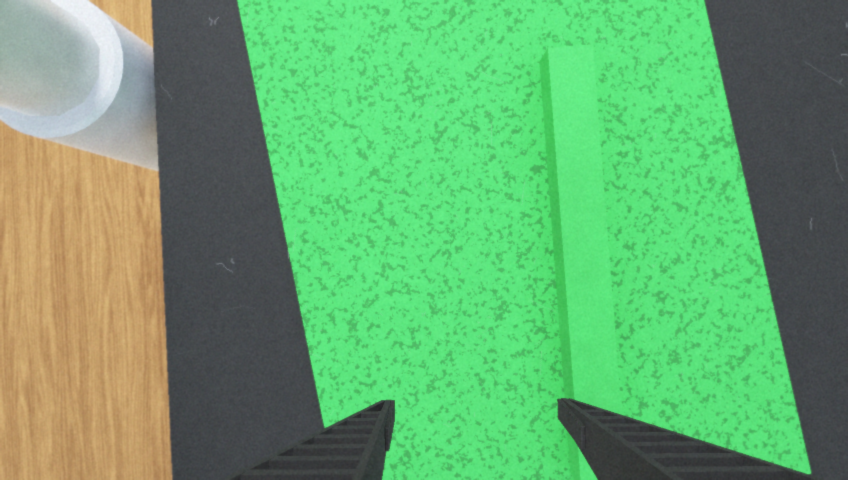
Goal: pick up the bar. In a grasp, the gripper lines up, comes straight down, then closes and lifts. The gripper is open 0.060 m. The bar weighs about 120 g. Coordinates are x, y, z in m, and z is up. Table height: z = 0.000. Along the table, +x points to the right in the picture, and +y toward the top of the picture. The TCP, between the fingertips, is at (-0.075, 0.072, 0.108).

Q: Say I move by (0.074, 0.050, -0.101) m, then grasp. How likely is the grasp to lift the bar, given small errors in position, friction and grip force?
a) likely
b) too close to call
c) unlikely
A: a

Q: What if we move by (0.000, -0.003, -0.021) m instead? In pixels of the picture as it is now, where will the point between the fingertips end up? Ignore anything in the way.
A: (469, 394)

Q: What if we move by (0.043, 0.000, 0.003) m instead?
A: (595, 412)

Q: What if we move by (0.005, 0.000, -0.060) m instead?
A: (472, 362)
